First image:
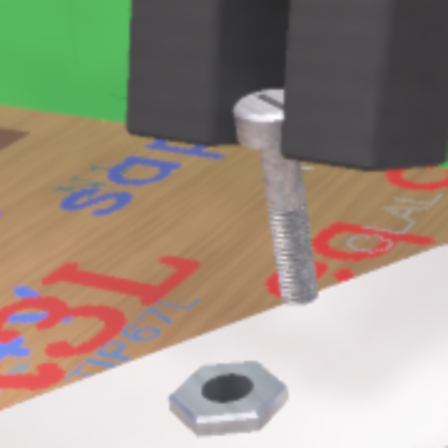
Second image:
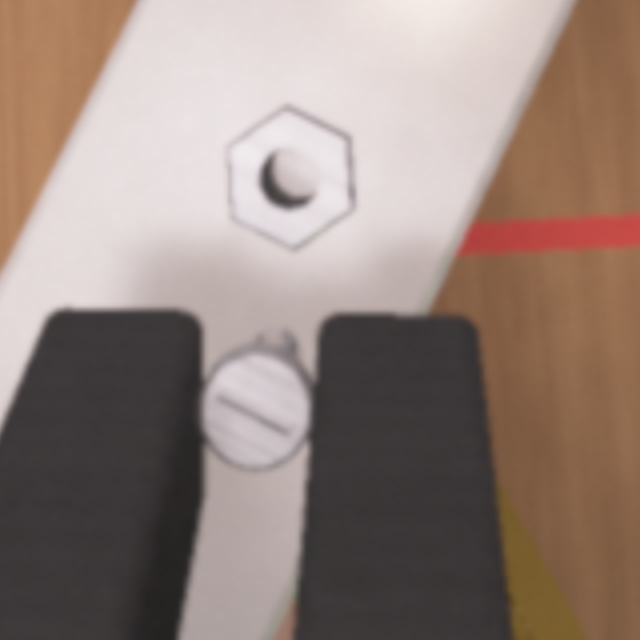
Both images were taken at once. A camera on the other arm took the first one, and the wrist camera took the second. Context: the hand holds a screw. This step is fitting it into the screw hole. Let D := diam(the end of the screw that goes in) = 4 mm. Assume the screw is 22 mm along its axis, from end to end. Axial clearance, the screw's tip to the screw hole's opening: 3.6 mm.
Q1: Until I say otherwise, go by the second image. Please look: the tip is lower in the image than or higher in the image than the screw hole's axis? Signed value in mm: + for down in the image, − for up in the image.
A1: 13
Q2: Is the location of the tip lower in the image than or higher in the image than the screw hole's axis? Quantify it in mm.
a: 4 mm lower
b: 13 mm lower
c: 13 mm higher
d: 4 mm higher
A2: b
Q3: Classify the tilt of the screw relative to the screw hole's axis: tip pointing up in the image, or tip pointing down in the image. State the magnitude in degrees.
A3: Down, 1 degree
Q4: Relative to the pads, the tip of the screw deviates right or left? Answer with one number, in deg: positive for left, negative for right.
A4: 0
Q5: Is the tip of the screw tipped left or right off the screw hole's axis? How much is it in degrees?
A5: Left, 2 degrees
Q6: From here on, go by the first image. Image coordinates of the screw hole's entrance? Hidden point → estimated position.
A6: [227, 388]
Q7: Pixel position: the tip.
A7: [300, 297]
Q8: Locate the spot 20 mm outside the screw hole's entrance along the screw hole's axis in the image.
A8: [201, 203]
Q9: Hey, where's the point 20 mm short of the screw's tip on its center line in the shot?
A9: [274, 116]
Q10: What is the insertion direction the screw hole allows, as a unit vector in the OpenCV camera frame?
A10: [0.04, 0.85, 0.52]
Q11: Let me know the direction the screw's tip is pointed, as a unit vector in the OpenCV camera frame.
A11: [0.08, 0.85, 0.52]
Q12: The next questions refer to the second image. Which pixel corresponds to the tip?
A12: [276, 352]
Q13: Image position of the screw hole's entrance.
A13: [289, 178]
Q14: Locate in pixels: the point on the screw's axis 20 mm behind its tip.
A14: [257, 406]
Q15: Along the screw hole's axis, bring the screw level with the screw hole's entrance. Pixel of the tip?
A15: [280, 344]
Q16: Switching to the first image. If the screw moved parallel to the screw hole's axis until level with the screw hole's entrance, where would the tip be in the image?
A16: [303, 327]
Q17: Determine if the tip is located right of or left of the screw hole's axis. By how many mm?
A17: Right, 8 mm
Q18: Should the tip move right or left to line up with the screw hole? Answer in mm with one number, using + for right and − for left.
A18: -8
